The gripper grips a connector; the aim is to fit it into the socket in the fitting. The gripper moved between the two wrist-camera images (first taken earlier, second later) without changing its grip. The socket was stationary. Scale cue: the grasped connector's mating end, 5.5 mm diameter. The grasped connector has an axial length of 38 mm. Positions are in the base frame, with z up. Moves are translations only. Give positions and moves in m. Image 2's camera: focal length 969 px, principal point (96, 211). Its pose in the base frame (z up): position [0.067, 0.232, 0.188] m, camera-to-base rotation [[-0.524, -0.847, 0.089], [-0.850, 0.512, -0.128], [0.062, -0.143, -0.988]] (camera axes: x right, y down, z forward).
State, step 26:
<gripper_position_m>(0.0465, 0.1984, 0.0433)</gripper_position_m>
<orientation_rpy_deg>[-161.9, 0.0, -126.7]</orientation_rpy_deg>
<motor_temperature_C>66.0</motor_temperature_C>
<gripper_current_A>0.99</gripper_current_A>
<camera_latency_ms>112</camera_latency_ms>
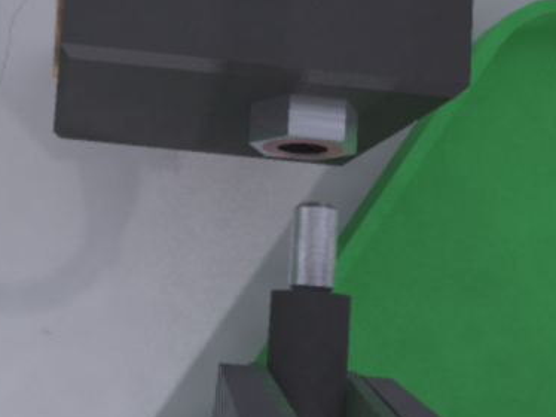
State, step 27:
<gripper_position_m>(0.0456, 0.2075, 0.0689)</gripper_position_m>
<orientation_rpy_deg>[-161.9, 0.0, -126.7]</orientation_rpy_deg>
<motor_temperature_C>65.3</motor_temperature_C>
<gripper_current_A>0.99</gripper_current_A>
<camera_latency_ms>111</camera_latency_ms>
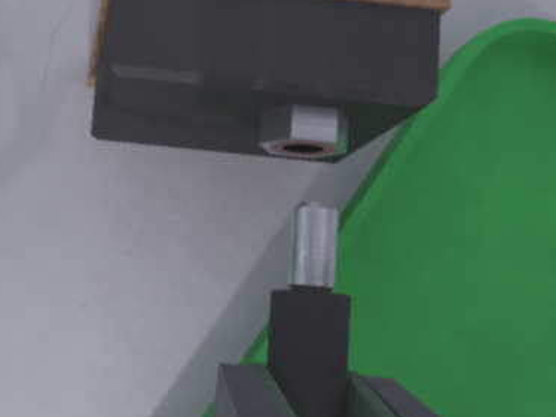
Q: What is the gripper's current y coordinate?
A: 0.2075
